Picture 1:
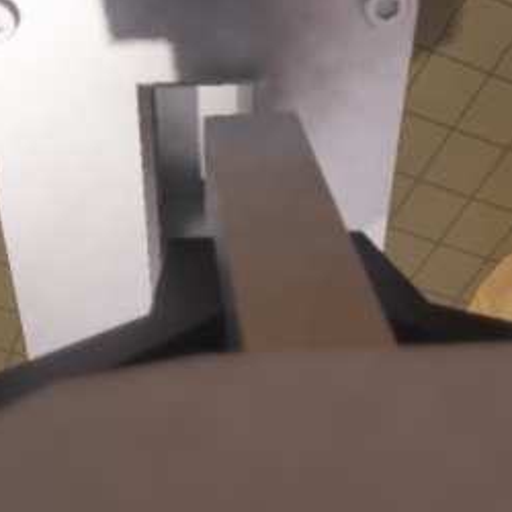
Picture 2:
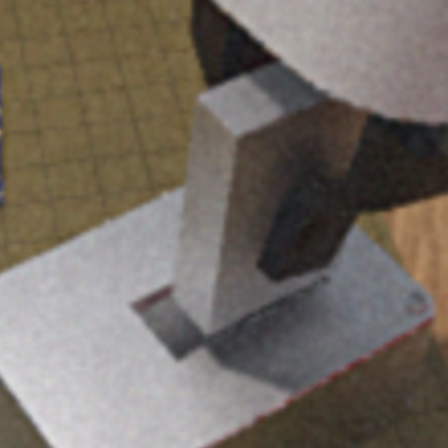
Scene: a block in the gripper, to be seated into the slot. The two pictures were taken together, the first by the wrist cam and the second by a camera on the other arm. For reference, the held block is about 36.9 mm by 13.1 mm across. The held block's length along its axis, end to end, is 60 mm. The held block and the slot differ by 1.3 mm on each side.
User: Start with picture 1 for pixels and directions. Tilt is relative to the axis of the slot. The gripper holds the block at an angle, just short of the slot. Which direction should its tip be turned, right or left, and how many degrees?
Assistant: Right, 2.0 degrees
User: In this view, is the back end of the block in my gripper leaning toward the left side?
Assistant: No
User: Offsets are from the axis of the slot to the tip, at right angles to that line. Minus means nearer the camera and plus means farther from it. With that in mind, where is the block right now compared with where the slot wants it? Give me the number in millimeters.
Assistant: -1 mm
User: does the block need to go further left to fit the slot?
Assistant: yes
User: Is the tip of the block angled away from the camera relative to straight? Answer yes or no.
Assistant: yes
